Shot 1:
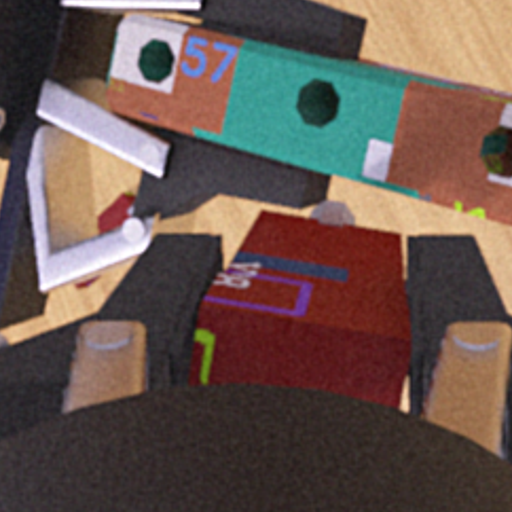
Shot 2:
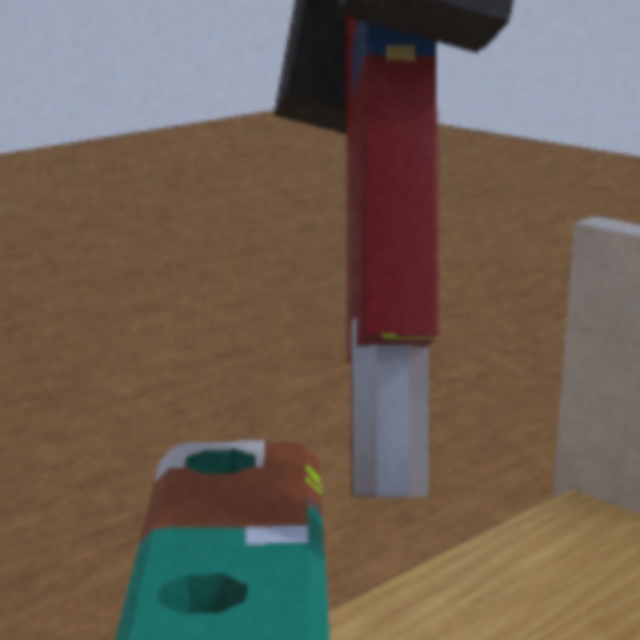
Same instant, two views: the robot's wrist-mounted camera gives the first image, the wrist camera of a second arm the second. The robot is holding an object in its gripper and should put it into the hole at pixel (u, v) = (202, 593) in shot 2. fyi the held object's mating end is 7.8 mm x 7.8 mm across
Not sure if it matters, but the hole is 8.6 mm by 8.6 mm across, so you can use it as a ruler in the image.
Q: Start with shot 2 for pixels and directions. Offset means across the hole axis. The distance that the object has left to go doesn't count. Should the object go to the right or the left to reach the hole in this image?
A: The left
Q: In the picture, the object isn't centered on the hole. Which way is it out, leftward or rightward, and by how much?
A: Rightward, 18.8 mm
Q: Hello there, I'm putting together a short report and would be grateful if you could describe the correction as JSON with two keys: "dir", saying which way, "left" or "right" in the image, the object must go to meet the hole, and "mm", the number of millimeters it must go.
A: {"dir": "left", "mm": 18.8}
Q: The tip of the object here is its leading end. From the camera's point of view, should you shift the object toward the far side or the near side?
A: The near side
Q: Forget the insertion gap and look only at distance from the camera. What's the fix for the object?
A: Move it toward the camera.
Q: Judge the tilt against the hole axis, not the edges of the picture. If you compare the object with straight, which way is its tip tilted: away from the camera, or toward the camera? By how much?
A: Toward the camera, 24 degrees
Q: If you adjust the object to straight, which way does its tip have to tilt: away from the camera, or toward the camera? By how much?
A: Away from the camera, 24 degrees
